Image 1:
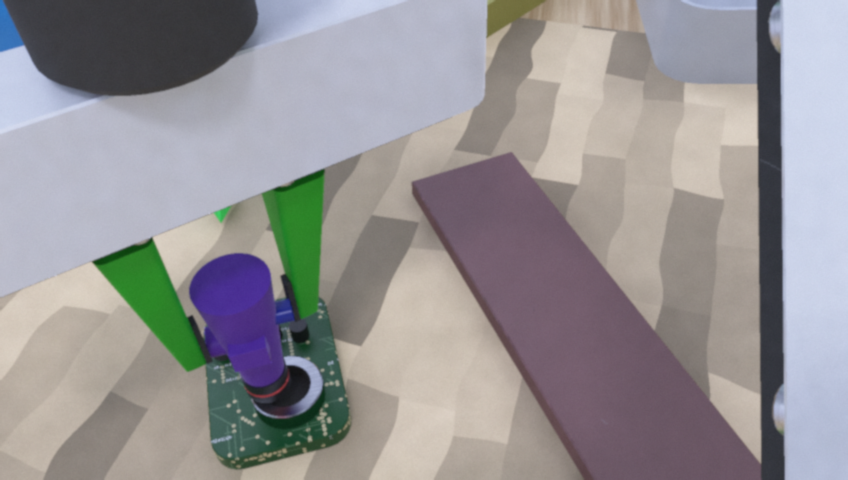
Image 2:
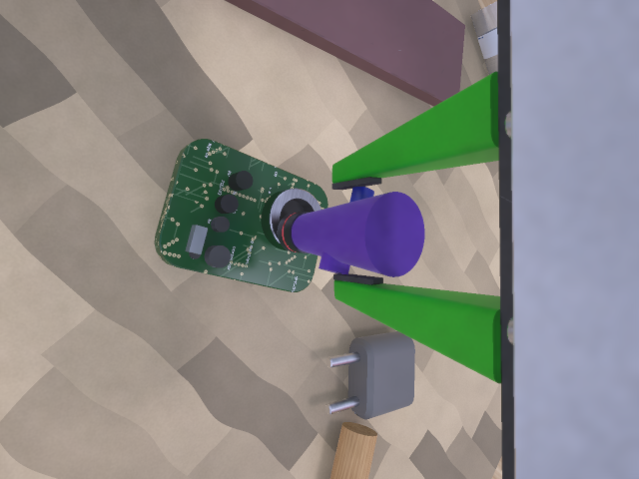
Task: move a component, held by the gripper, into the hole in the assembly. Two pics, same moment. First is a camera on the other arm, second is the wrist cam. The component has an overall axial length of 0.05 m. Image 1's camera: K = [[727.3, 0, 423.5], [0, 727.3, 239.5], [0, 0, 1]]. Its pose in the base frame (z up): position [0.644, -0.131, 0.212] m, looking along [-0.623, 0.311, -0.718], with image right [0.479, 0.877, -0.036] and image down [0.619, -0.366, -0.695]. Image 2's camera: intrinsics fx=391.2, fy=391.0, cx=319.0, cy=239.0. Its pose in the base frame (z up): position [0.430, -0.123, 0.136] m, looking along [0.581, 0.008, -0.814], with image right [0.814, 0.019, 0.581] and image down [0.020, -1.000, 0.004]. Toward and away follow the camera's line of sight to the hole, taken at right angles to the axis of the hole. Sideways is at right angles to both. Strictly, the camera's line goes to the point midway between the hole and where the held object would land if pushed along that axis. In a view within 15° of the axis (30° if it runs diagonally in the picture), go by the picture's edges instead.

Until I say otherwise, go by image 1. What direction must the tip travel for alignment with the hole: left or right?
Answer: right

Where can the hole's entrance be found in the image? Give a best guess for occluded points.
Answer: [286, 385]

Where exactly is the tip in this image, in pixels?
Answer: [269, 384]

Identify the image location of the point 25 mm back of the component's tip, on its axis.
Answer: [251, 338]

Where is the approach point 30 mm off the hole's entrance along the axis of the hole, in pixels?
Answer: [268, 328]

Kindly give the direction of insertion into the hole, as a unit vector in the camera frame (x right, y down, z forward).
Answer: [0.04, 0.70, 0.72]

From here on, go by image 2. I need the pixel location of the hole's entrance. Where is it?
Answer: [298, 219]

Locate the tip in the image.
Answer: [293, 232]

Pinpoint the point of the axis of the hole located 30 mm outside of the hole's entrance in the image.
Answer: [351, 216]

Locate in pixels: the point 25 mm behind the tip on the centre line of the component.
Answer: [336, 233]

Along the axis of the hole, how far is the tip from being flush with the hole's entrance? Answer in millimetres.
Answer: 1 mm

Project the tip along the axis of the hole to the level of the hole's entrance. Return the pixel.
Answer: [292, 232]

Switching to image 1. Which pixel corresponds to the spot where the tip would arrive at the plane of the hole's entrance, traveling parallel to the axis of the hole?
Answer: [269, 386]

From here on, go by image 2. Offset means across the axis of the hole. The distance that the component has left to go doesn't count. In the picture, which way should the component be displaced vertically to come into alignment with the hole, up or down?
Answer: Up

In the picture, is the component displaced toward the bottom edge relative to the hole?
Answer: Yes
